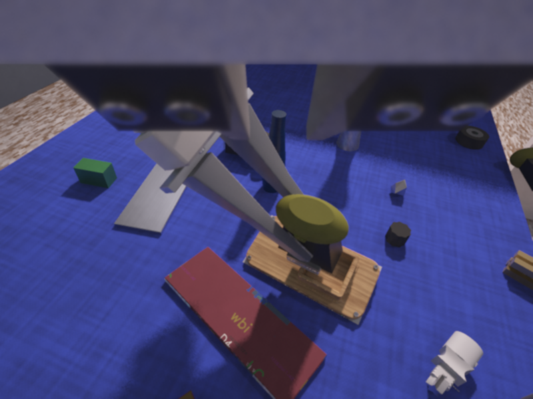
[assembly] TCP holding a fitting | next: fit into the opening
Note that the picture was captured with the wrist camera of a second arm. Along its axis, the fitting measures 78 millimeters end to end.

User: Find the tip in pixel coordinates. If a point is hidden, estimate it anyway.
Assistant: (309, 254)
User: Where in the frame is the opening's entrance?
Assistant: (328, 265)
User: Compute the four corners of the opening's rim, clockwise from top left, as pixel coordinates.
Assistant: (319, 241), (354, 257), (338, 291), (303, 273)
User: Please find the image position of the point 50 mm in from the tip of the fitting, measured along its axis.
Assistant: (310, 228)
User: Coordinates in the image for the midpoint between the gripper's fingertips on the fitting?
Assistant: (314, 244)
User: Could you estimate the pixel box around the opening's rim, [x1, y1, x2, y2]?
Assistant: [303, 241, 354, 291]
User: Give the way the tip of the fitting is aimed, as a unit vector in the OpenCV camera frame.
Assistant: [0.10, 0.54, 0.83]
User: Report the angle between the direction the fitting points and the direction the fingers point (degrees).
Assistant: 38°
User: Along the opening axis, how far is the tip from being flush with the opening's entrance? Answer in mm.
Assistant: Hard to tell from this far: about 0 to 18 mm. A closer look would settle it.
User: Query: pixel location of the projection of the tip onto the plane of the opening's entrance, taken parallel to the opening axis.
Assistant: (309, 254)
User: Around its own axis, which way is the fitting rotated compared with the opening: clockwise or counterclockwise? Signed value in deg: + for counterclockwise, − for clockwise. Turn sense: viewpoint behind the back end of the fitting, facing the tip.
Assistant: 0
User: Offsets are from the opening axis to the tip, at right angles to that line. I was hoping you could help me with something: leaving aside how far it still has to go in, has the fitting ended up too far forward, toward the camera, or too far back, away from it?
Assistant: back
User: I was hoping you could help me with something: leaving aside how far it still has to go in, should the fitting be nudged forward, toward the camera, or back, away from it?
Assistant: forward
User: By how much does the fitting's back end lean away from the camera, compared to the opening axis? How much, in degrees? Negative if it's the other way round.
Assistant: +3
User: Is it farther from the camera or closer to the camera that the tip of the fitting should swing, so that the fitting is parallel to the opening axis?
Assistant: Farther
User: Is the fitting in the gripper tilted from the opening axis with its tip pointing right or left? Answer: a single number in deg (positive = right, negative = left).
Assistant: +1
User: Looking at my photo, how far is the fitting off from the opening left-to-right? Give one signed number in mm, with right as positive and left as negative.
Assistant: -18.5 mm
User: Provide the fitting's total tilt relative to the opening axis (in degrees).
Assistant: 3°
